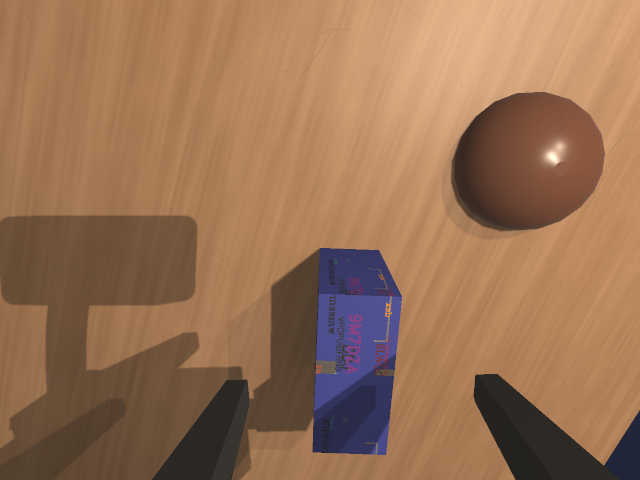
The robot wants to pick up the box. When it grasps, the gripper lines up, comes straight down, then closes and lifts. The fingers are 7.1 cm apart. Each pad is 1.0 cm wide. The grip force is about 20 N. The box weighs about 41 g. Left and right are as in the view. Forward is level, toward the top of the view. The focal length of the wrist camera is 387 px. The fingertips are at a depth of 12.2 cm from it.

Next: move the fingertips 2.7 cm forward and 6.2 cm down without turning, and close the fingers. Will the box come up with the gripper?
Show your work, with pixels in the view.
Open fingertips: (269, 251) and (427, 247)
Their height above the table: 4.0 cm
Way in: clear.
Between the pads: nothing. They close 0.6 cm to the side of it.
Answer: No
